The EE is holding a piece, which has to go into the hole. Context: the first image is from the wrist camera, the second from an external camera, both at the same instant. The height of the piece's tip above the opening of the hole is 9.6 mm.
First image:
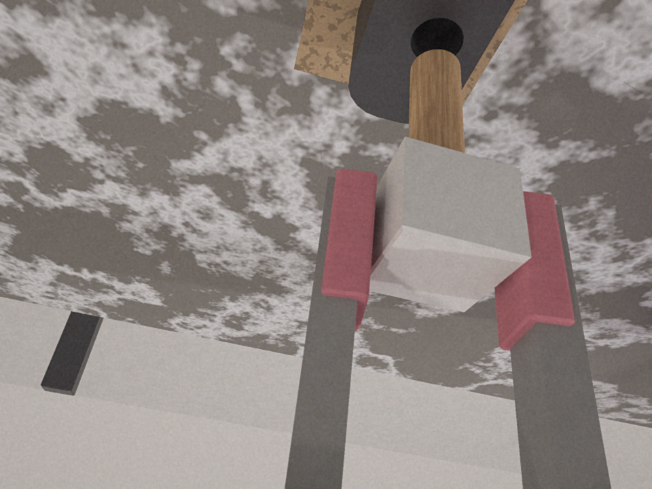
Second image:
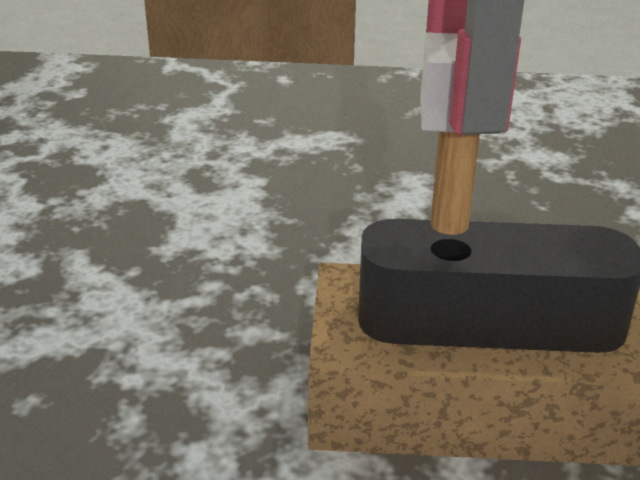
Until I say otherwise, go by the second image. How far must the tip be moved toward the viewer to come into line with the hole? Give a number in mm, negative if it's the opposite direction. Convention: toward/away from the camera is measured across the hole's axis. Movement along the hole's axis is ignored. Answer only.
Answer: -0.3
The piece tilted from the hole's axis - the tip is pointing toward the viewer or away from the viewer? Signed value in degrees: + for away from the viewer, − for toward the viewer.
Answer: 0.0
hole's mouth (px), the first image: [436, 41]
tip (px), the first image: [435, 70]
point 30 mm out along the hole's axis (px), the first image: [438, 125]
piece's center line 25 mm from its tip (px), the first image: [436, 144]
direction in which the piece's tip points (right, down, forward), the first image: [0.11, -0.83, 0.54]
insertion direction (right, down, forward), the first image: [0.11, -0.83, 0.54]
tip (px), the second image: [449, 224]
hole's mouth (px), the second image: [451, 249]
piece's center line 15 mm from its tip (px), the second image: [453, 182]
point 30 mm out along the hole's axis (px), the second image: [460, 167]
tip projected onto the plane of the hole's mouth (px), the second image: [446, 249]
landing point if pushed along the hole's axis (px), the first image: [434, 46]
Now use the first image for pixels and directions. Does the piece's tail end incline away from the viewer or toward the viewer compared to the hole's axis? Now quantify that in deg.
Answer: 0.0°
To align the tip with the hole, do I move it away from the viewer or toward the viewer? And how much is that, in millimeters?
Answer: 1.3 mm toward
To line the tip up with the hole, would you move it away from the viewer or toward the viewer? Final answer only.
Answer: toward
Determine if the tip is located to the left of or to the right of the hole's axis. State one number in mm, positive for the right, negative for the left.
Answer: -0.5
